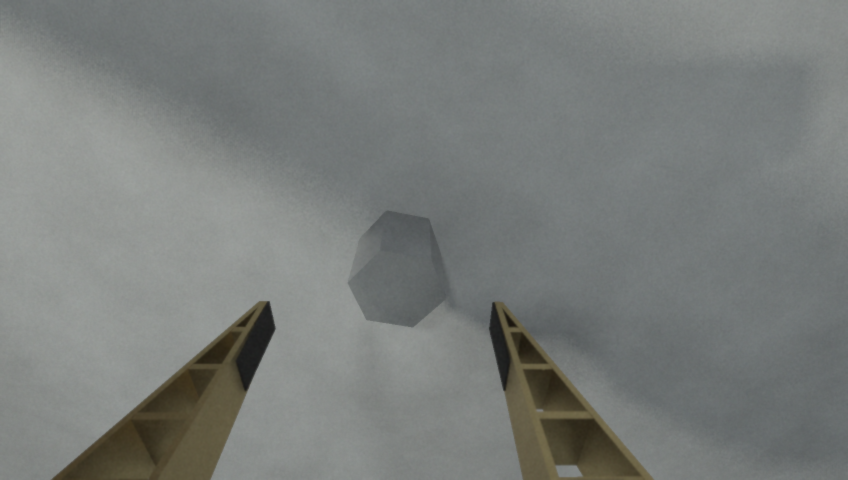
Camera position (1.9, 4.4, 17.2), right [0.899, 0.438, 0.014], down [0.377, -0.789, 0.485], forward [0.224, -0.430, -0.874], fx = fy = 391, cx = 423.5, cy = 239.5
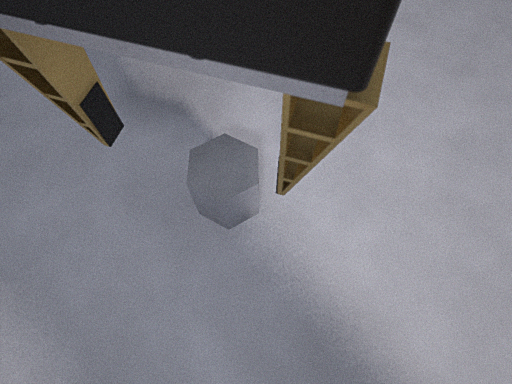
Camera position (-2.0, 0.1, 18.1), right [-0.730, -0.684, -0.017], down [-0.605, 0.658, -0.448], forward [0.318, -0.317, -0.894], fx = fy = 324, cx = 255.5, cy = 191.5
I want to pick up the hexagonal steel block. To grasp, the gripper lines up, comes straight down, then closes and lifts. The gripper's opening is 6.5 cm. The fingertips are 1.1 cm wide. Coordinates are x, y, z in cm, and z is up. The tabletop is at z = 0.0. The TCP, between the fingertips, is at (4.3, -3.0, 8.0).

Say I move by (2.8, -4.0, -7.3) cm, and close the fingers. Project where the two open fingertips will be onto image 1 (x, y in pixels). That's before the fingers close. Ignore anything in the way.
(350, 295) and (474, 296)

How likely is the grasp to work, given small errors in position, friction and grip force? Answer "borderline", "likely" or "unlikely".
unlikely

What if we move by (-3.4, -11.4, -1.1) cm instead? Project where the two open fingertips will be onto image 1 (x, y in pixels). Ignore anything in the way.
(132, 458) and (284, 458)

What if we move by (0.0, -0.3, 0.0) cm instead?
(270, 321) and (485, 322)
